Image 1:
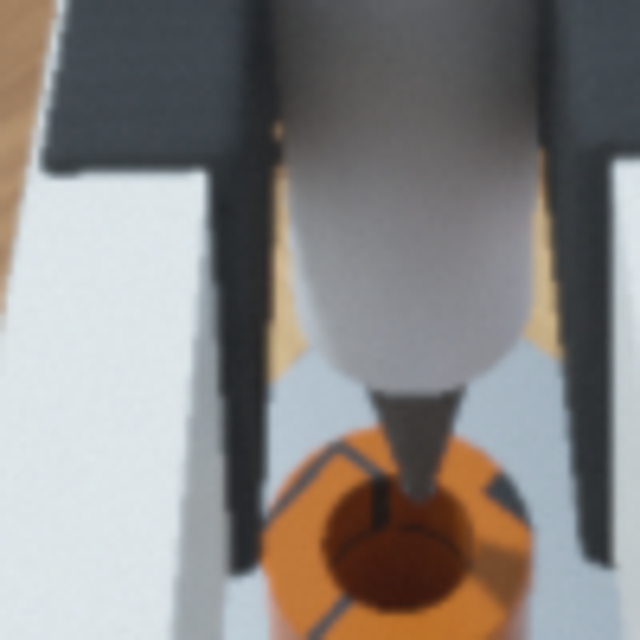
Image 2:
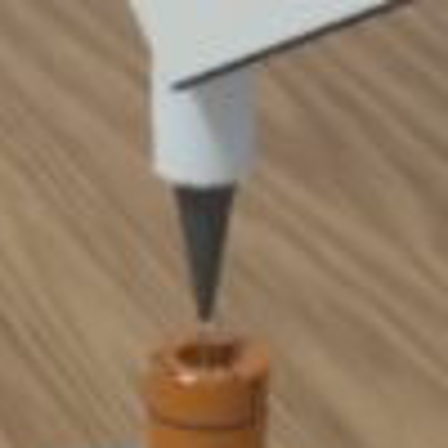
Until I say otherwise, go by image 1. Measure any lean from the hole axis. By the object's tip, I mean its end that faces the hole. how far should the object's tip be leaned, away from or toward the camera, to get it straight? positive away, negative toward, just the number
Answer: +3°
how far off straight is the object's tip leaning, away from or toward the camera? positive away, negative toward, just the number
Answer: -3°
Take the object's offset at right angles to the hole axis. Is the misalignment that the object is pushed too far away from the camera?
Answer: Yes
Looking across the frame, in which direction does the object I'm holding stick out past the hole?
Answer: To the right.
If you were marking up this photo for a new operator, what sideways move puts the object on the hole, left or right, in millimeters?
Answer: Left, 1.3 mm
